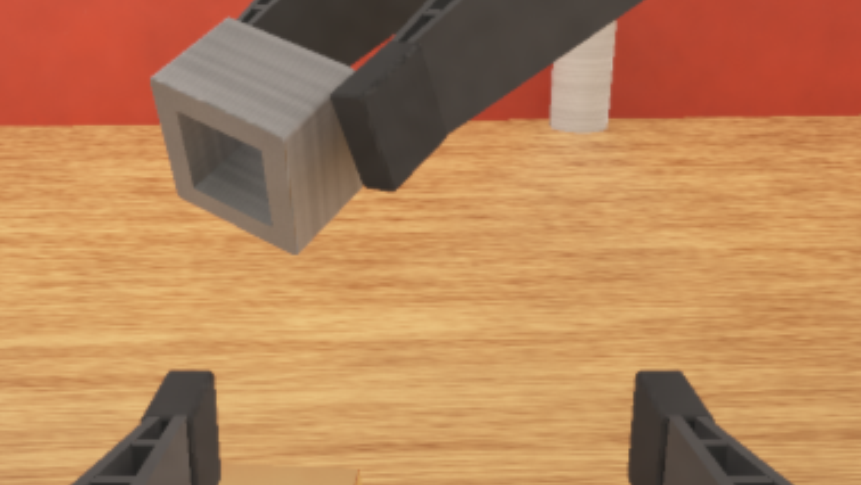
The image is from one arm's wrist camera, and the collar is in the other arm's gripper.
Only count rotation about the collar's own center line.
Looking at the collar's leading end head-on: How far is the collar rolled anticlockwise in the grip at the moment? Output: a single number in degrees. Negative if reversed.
-20
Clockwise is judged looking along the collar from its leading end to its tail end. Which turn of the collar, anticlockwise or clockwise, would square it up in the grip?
Anticlockwise
